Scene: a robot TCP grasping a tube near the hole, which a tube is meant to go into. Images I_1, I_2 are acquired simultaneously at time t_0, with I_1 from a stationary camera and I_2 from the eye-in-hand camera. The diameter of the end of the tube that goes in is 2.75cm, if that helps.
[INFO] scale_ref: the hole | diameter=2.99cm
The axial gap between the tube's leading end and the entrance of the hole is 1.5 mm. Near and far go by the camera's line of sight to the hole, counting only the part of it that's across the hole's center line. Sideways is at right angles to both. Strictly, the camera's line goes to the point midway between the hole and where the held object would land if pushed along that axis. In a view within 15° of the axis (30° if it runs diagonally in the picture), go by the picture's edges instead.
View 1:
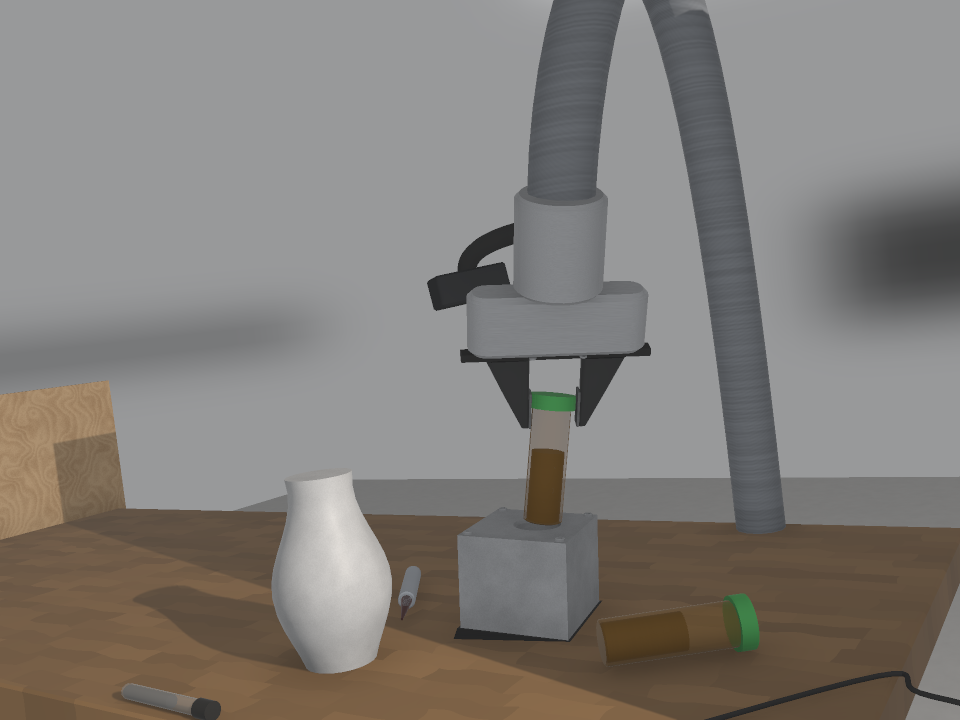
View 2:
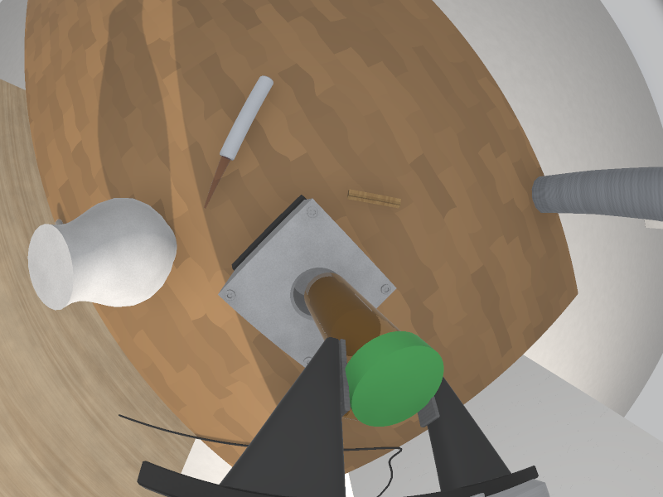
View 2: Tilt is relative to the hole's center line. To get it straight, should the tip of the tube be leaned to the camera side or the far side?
Lean it 4° to the far side.

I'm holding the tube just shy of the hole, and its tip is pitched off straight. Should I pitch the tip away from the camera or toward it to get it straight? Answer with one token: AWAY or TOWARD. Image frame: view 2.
AWAY

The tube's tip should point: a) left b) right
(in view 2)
b

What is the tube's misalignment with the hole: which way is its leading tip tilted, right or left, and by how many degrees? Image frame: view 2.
Left, 5 degrees

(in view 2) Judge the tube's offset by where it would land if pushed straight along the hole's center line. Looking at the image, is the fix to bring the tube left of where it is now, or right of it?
The fix is to bring it left.

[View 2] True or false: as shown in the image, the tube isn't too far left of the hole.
True

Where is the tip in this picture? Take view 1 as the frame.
(542, 520)

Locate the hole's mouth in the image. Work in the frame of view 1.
(537, 524)

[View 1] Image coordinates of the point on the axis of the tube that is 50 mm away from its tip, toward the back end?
(548, 451)

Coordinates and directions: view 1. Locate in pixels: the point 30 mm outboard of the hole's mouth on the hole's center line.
(535, 482)

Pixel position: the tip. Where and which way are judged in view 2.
(326, 294)

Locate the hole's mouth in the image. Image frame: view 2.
(318, 295)

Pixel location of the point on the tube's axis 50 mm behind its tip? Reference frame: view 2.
(356, 333)

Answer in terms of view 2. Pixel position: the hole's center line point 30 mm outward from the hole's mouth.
(326, 314)

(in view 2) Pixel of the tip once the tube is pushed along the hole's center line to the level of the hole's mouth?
(326, 293)

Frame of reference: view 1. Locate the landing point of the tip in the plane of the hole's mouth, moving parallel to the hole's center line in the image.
(542, 523)

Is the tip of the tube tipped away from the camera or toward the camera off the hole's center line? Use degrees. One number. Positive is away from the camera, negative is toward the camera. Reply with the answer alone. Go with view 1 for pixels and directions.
-1
